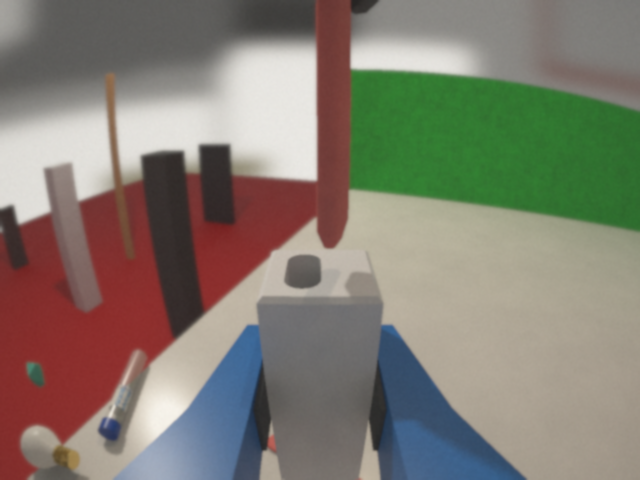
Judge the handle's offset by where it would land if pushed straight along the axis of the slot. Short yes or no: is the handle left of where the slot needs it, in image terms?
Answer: No
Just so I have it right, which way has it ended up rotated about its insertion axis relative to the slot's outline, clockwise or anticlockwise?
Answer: Clockwise
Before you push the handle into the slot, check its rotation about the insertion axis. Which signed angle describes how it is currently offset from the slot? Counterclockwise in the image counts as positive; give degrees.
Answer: -18°
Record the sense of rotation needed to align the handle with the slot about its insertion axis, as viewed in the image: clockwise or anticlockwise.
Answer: anticlockwise
